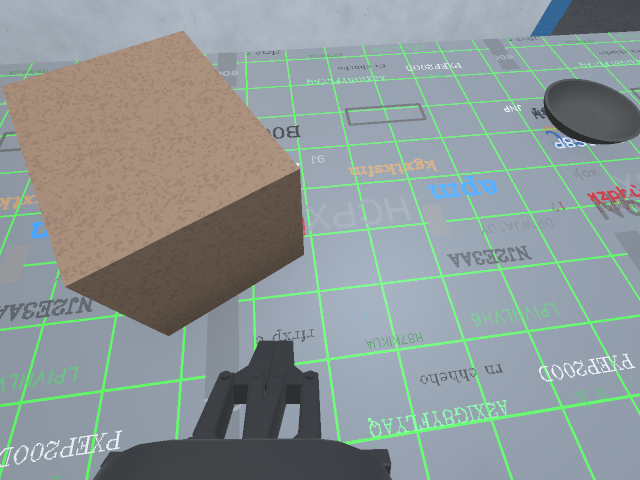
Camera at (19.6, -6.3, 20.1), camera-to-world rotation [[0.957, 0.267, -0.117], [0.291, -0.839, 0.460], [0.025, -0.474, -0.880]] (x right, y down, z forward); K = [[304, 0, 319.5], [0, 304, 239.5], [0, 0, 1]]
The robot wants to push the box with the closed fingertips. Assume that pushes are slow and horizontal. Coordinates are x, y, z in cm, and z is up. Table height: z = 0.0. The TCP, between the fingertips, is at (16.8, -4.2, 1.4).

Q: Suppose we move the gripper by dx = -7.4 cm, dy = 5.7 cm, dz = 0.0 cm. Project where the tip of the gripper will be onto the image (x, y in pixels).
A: (206, 233)

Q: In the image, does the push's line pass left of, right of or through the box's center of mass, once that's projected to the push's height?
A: Through it

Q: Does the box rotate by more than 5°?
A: No.

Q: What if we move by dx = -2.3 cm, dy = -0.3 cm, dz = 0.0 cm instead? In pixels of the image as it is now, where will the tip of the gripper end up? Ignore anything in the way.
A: (237, 341)

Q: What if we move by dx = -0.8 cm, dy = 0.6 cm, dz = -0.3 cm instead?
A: (267, 335)

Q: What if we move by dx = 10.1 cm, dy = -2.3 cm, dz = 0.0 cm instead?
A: (446, 455)

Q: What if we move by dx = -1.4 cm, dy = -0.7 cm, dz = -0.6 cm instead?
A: (251, 354)

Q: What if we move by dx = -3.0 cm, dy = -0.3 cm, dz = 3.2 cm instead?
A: (211, 325)

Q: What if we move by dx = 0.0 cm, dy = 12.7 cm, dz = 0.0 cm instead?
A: (334, 184)

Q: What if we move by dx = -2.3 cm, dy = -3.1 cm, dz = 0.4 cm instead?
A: (215, 392)
